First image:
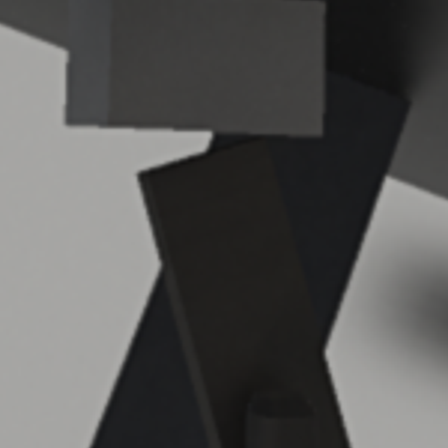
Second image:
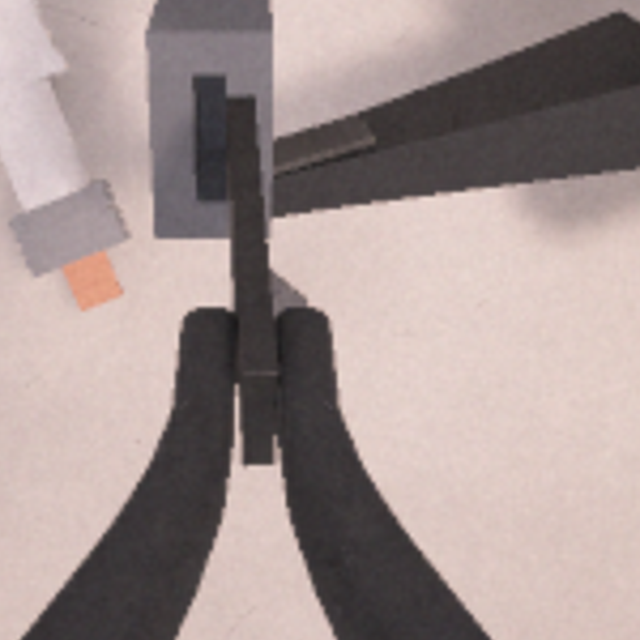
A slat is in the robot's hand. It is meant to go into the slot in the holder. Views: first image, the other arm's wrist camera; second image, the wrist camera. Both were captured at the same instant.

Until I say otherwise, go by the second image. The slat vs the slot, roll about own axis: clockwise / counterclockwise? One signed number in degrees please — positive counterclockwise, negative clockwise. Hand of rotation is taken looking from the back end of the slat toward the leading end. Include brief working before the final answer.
Across its leading end, its midline runs from x=226, y=147 to x=253, y=146
Matched to the slot, that would run from x=226, y=147 to x=253, y=146
So it's rolled about 0°
Answer: 0
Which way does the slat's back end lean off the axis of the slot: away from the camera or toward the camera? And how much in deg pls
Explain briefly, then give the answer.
If it were straight, the slat would be seen about 25° from end-on
It's seen about 42° from end-on
Its back end leans 42 - 25 = 17° away from the camera, so its leading end points toward the camera
Answer: Away, 17°
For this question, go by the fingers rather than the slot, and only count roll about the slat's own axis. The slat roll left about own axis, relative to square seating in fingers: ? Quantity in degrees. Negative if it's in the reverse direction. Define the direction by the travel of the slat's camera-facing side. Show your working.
Across its leading end, its midline runs from x=226, y=147 to x=253, y=146
Square in the fingers, that would run from x=226, y=147 to x=253, y=146
So it's rolled about 0°
Answer: 0
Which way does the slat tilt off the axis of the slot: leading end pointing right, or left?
Left
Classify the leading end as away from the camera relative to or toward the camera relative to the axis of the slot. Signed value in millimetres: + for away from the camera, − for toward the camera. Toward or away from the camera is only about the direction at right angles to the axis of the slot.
-0.7
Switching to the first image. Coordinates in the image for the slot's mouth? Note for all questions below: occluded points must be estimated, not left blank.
x=190, y=131
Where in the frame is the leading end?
x=200, y=153
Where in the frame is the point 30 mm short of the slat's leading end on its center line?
x=258, y=365
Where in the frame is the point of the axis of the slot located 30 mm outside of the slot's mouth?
x=184, y=344
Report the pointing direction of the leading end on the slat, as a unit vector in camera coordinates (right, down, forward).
[-0.26, -0.96, 0.05]
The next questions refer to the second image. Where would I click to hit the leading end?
x=240, y=146
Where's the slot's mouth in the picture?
x=210, y=140
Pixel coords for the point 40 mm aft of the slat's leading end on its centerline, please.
x=256, y=384
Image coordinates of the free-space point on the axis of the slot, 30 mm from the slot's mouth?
x=200, y=247
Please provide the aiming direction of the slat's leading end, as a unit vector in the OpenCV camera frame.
[-0.06, -0.62, 0.78]
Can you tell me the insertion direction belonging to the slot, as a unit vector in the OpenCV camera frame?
[0.00, -0.36, 0.93]
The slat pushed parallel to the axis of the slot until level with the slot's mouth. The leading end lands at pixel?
x=240, y=137
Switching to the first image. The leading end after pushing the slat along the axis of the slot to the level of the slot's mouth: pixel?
x=201, y=131
